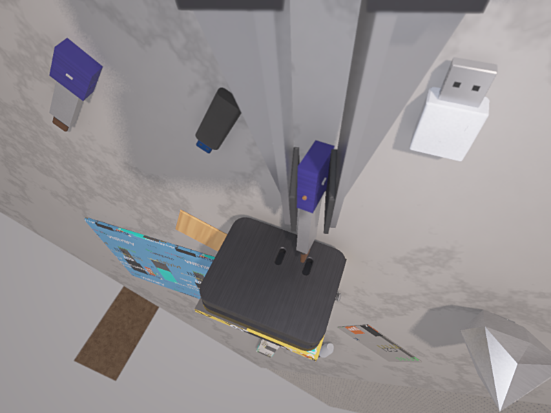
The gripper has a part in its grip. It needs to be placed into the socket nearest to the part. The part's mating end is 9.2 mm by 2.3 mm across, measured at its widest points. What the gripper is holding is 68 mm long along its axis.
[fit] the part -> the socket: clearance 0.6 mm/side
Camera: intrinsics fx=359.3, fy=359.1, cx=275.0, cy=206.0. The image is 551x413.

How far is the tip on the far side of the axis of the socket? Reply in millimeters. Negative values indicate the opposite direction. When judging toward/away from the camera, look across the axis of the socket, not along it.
0.2
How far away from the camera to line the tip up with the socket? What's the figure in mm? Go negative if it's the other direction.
-0.2
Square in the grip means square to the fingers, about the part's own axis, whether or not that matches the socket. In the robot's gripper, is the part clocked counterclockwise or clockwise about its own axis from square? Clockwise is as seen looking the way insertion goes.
Clockwise
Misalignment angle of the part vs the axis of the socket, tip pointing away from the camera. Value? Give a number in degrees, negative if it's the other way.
-5
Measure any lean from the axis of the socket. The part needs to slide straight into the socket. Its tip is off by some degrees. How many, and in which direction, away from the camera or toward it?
5 degrees, toward the camera.
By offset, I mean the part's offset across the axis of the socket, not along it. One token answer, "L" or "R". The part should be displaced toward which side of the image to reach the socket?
R
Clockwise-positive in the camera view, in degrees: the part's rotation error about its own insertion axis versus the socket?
6°
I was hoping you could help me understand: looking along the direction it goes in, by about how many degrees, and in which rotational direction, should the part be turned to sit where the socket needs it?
6° counterclockwise
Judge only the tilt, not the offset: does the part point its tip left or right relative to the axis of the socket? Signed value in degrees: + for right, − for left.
5
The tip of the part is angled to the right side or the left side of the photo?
It is angled to the right side.
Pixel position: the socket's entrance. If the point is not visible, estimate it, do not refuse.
(307, 266)
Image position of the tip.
(305, 255)
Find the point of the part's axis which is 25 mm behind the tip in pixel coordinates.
(308, 226)
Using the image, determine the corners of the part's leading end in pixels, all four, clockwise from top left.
(306, 248), (310, 250), (303, 263), (299, 261)
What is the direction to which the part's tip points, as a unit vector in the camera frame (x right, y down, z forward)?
[0.00, 0.66, 0.76]
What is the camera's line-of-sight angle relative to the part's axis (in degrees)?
33
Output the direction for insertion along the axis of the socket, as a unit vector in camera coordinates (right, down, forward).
[-0.06, 0.57, 0.82]
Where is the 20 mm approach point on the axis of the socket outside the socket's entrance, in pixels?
(313, 248)
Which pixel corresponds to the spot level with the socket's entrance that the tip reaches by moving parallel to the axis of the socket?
(302, 264)
